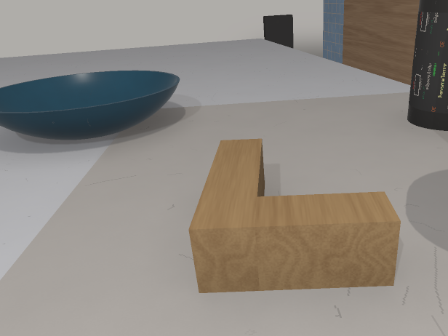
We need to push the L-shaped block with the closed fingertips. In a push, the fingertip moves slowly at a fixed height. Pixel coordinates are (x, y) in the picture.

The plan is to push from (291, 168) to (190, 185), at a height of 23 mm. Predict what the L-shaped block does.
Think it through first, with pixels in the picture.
In the picture, it goes mostly left.
The center of mass is at (263, 213). Projected to the push's height, it's at (262, 198).
The push's line passes above the center of mass.
Pushing left, above the center of mass, turns it counterclockwise.
Answer: It slides, and turns counterclockwise by about 40° (seen from above).
